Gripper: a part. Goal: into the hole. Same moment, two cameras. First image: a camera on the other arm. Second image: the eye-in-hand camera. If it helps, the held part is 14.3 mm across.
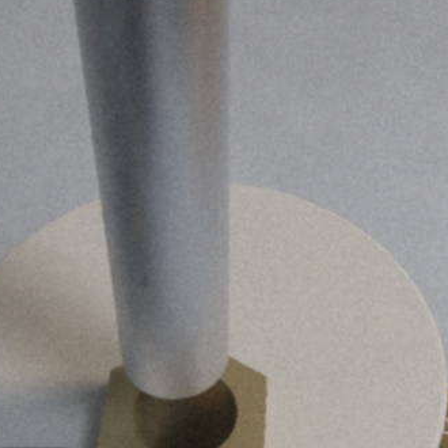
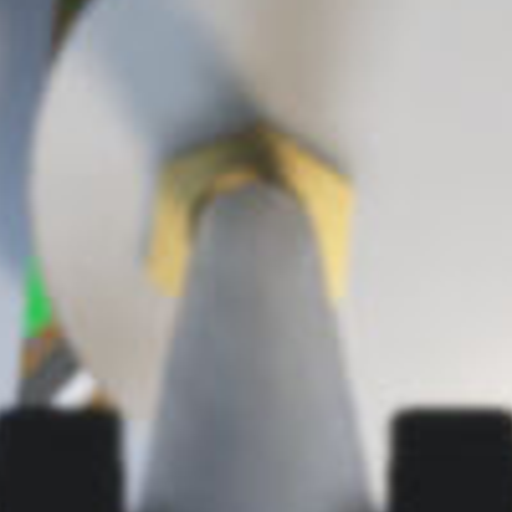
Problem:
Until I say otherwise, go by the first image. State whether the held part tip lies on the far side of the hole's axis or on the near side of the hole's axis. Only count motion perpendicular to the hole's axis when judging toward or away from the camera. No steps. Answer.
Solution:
far side
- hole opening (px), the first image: (184, 412)
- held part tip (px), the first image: (175, 353)
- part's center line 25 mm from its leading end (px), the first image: (167, 229)
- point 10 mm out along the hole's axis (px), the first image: (182, 373)
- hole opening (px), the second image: (251, 234)
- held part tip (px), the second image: (256, 244)
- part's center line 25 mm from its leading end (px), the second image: (256, 294)
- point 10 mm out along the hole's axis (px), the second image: (250, 250)
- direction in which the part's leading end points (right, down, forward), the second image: [0.00, -0.07, 1.00]
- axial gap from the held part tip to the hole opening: 13.2 mm
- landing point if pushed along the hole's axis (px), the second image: (256, 224)
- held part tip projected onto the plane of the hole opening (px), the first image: (179, 405)

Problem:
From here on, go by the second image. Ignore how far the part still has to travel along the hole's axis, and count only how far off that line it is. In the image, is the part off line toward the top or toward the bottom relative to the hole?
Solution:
Toward the top

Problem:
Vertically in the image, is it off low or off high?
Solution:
High
